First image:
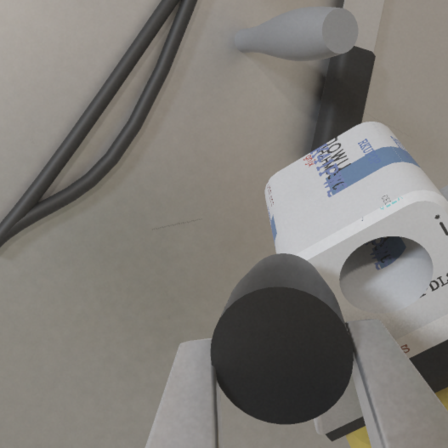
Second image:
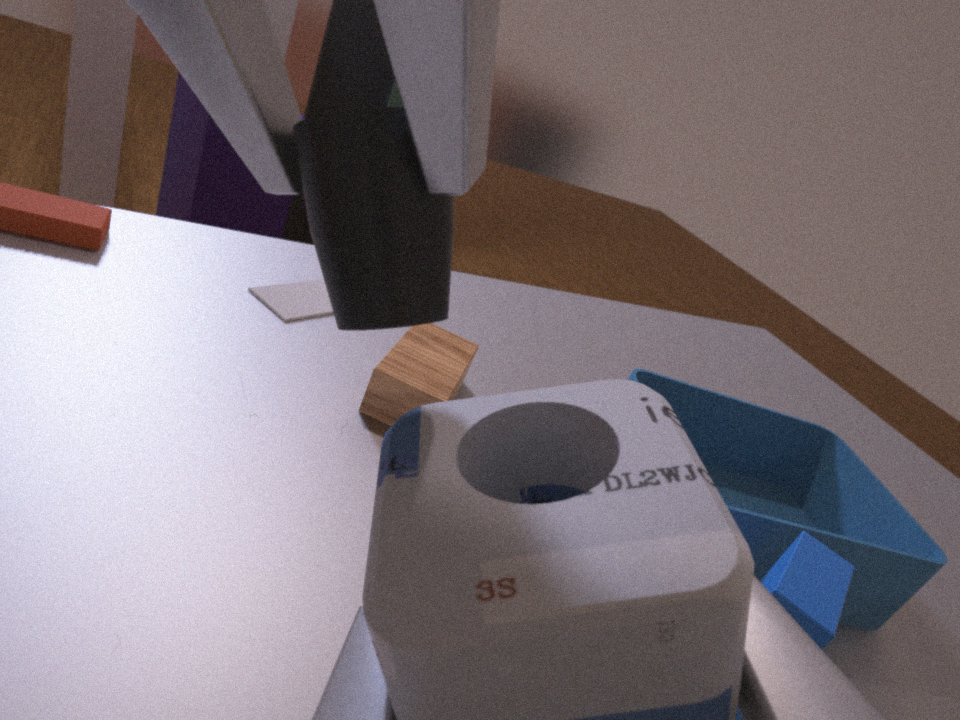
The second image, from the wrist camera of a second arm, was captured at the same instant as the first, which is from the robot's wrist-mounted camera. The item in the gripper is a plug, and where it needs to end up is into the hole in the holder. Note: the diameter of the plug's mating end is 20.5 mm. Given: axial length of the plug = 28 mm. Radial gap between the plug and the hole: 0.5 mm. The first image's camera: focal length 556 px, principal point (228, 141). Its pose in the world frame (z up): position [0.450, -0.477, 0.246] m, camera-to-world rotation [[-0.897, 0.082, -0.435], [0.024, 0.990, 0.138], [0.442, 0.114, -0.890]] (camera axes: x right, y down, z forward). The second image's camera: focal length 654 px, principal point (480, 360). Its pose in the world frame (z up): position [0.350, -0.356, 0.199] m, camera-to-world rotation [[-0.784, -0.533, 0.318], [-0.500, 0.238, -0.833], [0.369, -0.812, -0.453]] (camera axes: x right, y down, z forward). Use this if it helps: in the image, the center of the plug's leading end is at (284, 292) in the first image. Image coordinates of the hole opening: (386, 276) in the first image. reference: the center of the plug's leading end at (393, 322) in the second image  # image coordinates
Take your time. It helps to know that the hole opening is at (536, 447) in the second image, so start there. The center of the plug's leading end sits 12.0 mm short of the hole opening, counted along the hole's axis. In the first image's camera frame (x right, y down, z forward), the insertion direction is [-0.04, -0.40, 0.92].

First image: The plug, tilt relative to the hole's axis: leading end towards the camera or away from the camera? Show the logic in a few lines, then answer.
Leading end at (284, 292)
20 mm back along its center line: (282, 334)
If it were straight, that would be at (299, 369)
The difference has a component of 32.6 px towards the camera
At about 4.59 px/mm, that's 32.6 / 4.59 = 7.1 mm
Its back end leans asin(7.1 / 20) = 21° that way, so its leading end points away from the camera
So: away
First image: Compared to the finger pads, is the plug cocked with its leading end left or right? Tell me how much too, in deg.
7 deg right
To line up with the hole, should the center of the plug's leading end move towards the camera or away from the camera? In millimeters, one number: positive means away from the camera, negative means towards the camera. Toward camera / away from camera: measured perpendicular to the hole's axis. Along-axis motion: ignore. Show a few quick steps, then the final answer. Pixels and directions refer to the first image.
The first image: leading end at (284, 292), hole at (386, 276)
The second image: leading end at (393, 322), hole at (536, 447)
Let g be the gap along the axis, d the offset away from the first image's camera, and s the offset to the right in the first image
s ≈ -21.6 mm
In the first image it looks -4.6 mm out along the axis: 0.65 g + 0.75 d + 0.09 s = -4.6
In the second image it looks 20.0 mm out along the axis: 0.79 g - 0.6 d - 0.1 s = 20.0
Solving: g = 12.0 mm, d = -13.9 mm
So: 13.9
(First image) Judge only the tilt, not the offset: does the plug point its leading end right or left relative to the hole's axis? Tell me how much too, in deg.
2 deg right
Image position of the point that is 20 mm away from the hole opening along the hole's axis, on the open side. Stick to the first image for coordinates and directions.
(416, 339)
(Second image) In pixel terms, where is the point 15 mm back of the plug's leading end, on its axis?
(382, 219)
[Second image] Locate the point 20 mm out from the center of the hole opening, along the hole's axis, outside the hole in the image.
(522, 310)
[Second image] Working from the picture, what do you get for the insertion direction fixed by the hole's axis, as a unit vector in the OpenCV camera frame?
[0.12, 0.86, 0.49]
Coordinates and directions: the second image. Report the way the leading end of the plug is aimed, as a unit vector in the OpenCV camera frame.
[0.09, 0.98, 0.16]
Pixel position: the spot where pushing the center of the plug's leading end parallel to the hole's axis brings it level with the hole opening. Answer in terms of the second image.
(408, 390)
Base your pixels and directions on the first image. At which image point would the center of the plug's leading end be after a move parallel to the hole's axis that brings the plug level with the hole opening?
(277, 257)
